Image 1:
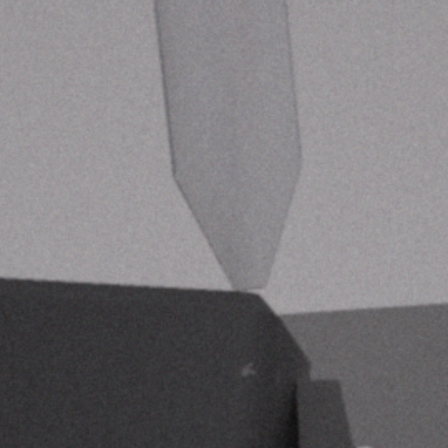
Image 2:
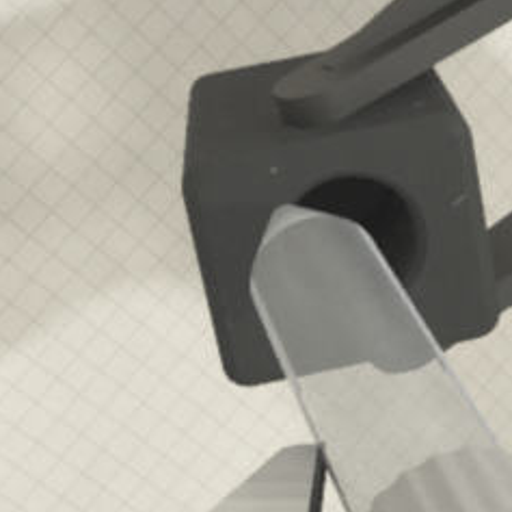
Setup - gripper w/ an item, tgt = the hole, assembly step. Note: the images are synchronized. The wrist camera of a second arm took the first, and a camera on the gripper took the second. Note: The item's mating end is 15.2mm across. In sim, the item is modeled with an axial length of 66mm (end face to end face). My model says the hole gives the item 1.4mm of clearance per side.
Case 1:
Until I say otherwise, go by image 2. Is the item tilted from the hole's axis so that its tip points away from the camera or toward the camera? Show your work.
Tip at [285, 218]
50 mm back along its center line: [422, 478]
If it were straight, that would be at [311, 425]
The difference has a component of 83.4 px away from the camera
At about 9.97 px/mm, that's 83.4 / 9.97 = 8.4 mm
Its back end leans asin(8.4 / 50) = 10° that way, so its tip points toward the camera
Answer: Toward
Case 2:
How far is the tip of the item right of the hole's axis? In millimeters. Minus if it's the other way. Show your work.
Tip at [285, 218], hole at [350, 244]
Gap along the axis ≈ 5.0 mm
Pushed straight in, it lands at [283, 204]
Its miss has a component of 58.7 px left
Scale that way ≈ 7.86 px/mm
Offset = 58.7 / 7.86 = 7.5 mm
Answer: -7.5
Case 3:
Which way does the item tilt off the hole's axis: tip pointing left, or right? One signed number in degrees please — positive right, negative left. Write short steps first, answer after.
Tip at [285, 218]
50 mm back along its center line: [422, 478]
If it were straight, that would be at [311, 425]
The difference has a component of 100.4 px right
At about 11.29 px/mm, that's 100.4 / 11.29 = 8.9 mm
Its back end leans asin(8.9 / 50) = 10° that way, so its tip points left
Answer: -10
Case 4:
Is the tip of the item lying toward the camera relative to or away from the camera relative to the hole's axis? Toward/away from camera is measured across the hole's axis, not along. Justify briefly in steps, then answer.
Image 2: tip at [285, 218], hole at [350, 244]
Image 1: tip at [250, 289], hole at [171, 315]
Let g be the gap along the axis, d the offset away from image 2's camera, and s the offset to the right in image 2
s ≈ -7.5 mm
In image 2 it looks -5.0 mm out along the axis: 0.39 g + 0.92 d + 0.05 s = -5.0
In image 1 it looks 4.1 mm out along the axis: 0.99 g - 0.04 d + 0.16 s = 4.1
Solving: g = 5.1 mm, d = -7.2 mm
Answer: Toward
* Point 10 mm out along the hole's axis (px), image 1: [180, 227]
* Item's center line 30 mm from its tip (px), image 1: [222, 25]
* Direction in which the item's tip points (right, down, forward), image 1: [0.11, 0.99, 0.11]
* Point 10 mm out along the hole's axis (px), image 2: [358, 276]
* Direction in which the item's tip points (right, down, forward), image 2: [-0.32, -0.39, 0.86]
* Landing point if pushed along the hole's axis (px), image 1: [246, 331]
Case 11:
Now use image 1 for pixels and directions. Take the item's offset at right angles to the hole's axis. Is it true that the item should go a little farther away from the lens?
No
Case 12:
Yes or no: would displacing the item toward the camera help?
Yes
